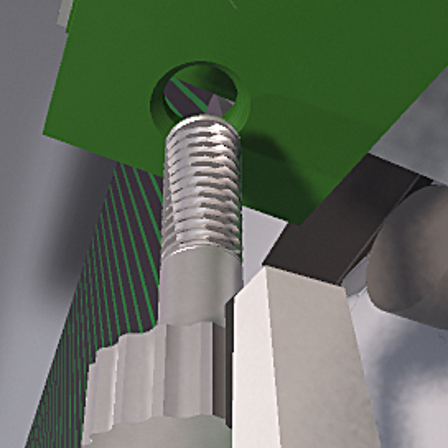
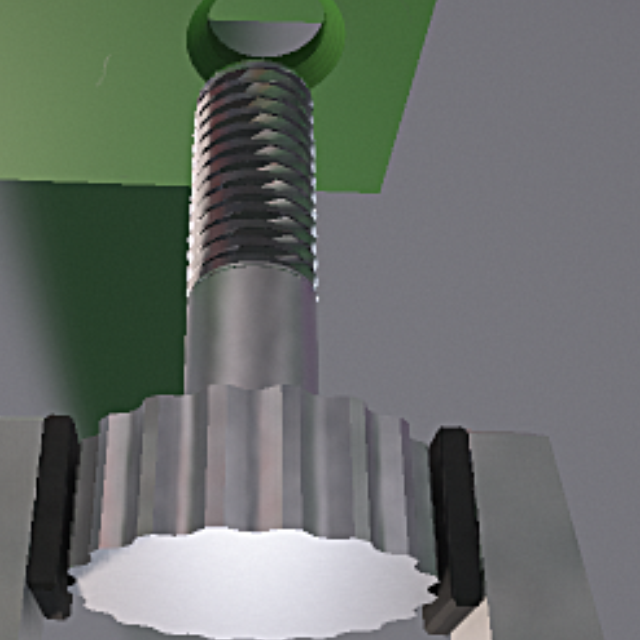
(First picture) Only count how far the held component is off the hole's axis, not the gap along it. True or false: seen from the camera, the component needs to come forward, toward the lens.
False

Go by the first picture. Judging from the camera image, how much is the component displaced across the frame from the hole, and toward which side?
1 mm toward the right

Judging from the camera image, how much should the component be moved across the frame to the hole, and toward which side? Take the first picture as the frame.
1 mm toward the left

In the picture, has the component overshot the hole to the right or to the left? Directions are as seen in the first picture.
It has overshot to the right.

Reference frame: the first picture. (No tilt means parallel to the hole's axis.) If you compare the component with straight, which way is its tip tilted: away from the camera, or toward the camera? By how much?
Toward the camera, 2 degrees

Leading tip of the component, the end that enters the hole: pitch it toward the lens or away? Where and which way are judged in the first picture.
Away

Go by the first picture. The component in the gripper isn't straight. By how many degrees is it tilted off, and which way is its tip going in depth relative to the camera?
2°, tip toward the camera

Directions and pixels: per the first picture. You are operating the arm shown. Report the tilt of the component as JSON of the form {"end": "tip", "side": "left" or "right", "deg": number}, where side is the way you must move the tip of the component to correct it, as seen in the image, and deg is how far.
{"end": "tip", "side": "right", "deg": 2}

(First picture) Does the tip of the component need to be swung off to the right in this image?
Yes.

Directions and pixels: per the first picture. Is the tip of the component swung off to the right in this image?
No.
